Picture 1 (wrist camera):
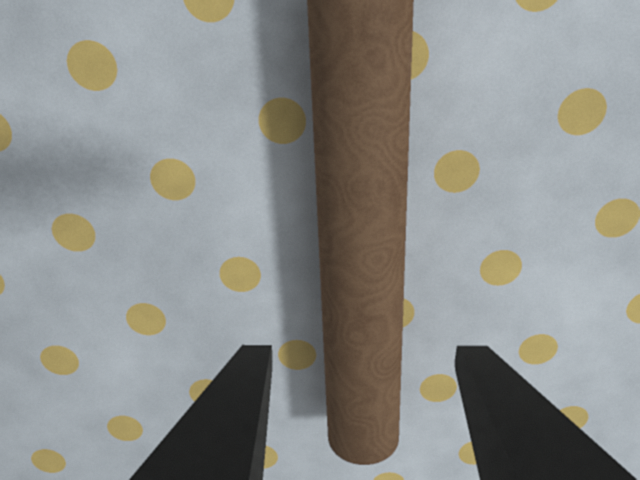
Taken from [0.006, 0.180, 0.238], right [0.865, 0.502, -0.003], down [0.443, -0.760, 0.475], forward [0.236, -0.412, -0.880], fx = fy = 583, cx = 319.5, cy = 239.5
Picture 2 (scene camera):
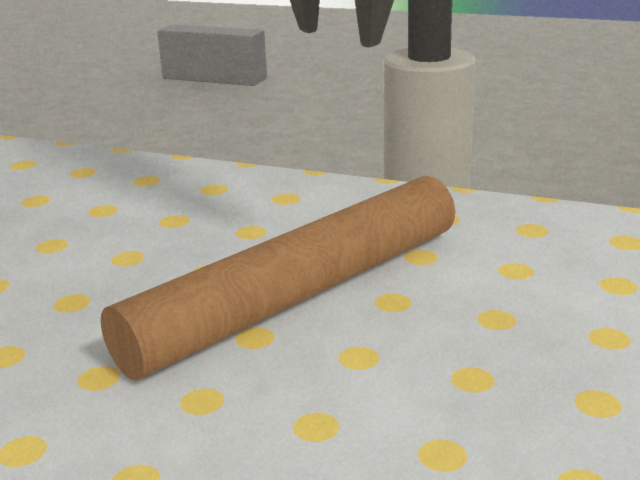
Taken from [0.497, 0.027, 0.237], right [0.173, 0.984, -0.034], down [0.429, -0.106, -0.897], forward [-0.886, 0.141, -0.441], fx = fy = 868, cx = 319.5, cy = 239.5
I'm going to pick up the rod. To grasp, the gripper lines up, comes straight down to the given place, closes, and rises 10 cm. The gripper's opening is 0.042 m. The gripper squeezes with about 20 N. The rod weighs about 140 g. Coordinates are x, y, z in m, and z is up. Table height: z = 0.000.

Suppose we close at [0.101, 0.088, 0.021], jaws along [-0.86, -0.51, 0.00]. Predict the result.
A finger hits the rod on the way in.
